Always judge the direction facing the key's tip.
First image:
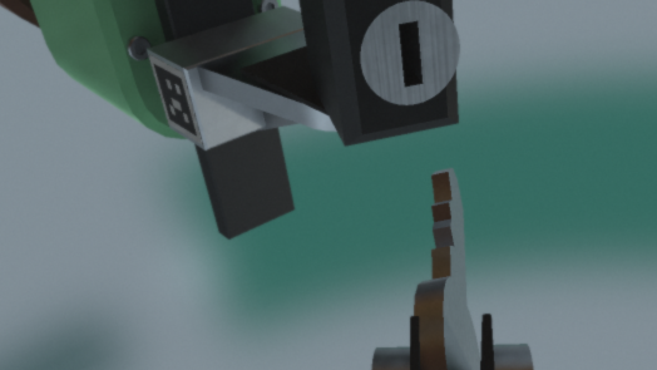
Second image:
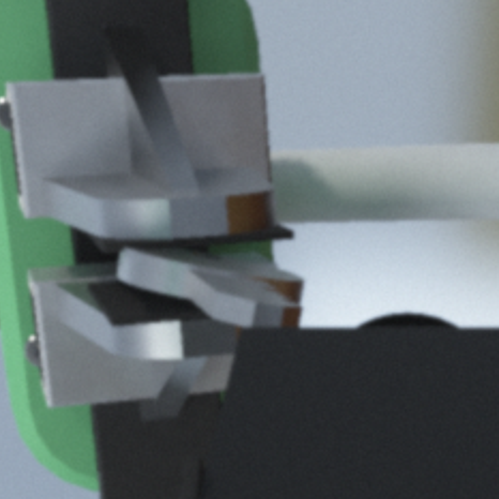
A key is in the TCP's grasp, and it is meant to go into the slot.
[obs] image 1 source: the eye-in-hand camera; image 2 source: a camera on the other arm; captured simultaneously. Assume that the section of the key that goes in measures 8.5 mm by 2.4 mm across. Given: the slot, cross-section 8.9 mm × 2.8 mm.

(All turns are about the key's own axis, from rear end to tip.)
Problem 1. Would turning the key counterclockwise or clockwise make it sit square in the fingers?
Counterclockwise
